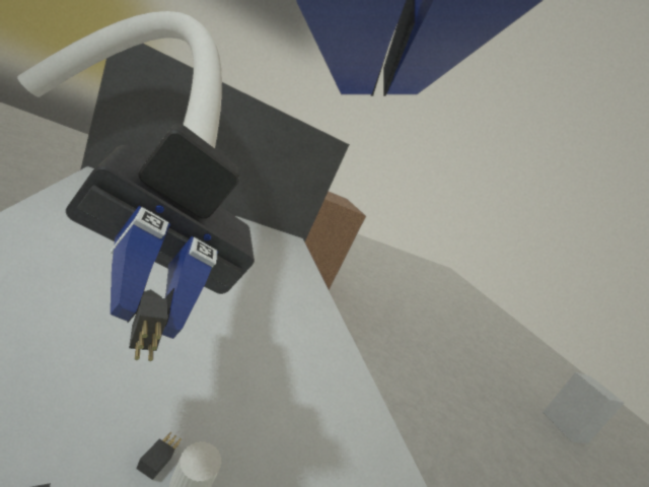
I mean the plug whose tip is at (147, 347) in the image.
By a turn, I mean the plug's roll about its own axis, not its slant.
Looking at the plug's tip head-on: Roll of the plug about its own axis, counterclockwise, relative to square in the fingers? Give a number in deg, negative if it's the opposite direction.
16
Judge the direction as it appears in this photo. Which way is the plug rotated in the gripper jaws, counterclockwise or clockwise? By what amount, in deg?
16 deg counterclockwise
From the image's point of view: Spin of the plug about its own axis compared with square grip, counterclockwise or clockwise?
counterclockwise
